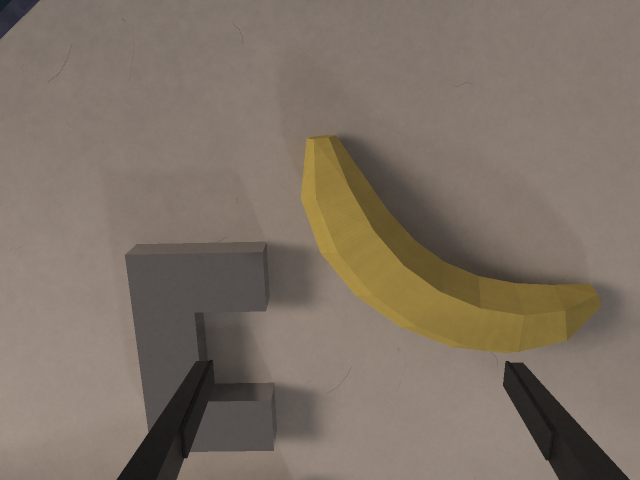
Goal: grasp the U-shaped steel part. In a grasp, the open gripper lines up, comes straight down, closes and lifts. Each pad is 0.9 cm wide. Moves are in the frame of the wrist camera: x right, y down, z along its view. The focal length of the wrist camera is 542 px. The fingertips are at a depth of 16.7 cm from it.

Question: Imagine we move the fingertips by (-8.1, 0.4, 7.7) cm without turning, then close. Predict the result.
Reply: It's held firmly, and lifts cleanly.

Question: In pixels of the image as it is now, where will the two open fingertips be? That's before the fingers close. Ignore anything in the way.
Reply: (68, 338) and (265, 339)

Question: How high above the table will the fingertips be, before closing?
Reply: 0.7 cm

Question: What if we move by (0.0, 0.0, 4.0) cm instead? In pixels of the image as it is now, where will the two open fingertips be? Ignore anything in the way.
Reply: (233, 346) and (466, 347)

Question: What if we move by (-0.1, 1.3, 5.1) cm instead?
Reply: (236, 371) and (458, 372)
